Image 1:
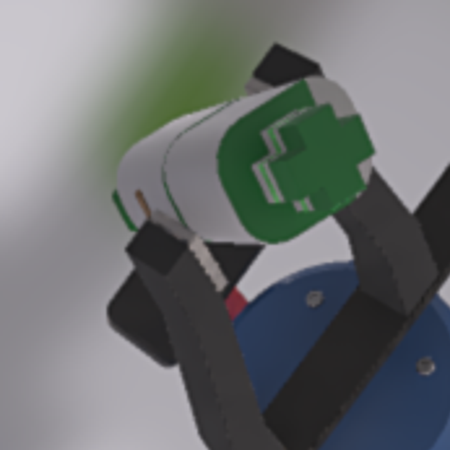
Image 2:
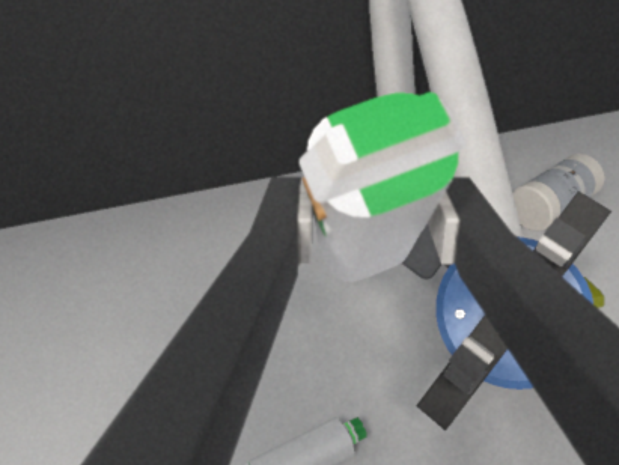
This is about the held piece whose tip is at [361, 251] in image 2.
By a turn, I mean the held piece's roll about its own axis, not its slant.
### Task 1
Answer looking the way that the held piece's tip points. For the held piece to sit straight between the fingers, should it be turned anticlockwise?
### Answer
No
